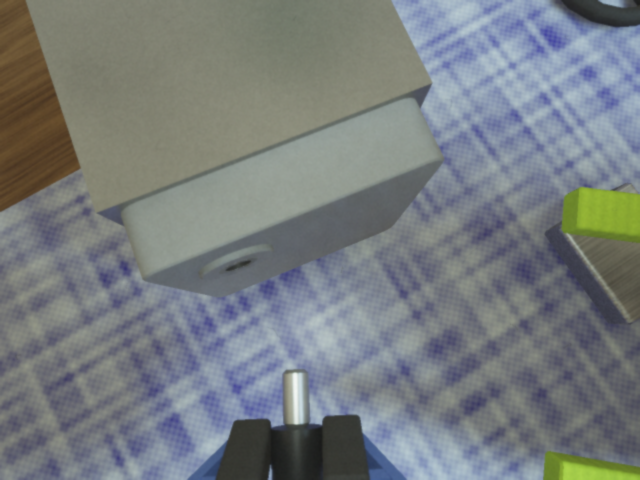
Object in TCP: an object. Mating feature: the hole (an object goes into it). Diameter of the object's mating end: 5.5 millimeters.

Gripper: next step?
Swing the object's rear end 20° to the right and 4° away from the viewer, pivoting on its tip. Shift the object 3.3 mm to the left and 2.3 mm away from the viewer. Then slide it straight in.
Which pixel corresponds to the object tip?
(295, 369)
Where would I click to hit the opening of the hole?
(238, 265)
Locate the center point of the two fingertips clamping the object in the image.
(297, 433)
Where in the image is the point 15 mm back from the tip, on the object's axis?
(297, 448)
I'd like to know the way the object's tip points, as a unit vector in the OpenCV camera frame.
[-0.04, -0.96, 0.29]
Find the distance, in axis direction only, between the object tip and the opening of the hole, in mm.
25.0 mm
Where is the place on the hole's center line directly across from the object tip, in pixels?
(280, 374)
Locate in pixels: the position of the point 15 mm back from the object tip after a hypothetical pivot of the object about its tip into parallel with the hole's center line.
(323, 440)
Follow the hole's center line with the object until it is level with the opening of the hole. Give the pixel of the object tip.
(252, 258)
